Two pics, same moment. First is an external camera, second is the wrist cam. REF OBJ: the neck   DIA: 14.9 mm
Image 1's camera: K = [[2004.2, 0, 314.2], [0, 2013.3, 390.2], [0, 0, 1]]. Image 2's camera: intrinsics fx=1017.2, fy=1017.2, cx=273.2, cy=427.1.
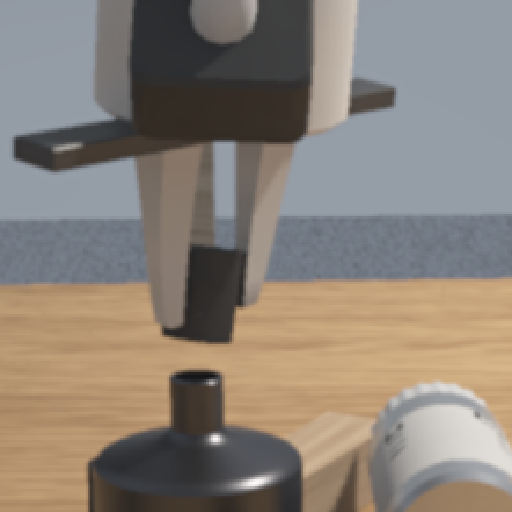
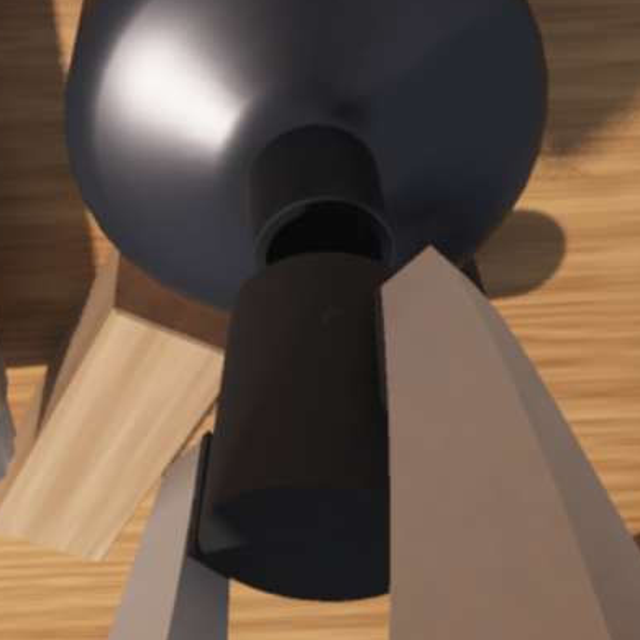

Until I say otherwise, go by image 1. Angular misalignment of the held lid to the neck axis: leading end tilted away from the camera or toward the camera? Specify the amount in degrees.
toward, 9°
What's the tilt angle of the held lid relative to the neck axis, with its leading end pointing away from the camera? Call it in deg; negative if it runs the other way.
-9
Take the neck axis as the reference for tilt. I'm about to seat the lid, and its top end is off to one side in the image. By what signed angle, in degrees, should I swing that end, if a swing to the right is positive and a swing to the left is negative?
-8°
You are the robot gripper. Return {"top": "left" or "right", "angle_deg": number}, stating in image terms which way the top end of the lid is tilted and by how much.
{"top": "right", "angle_deg": 8}
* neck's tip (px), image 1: [196, 376]
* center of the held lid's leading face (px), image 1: [196, 338]
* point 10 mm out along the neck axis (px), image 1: [195, 340]
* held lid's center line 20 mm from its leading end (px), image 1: [204, 265]
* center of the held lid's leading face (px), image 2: [331, 323]
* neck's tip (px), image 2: [323, 259]
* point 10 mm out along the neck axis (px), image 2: [332, 320]
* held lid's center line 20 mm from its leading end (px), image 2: [319, 499]
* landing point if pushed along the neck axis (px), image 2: [322, 259]
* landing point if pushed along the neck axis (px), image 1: [197, 376]
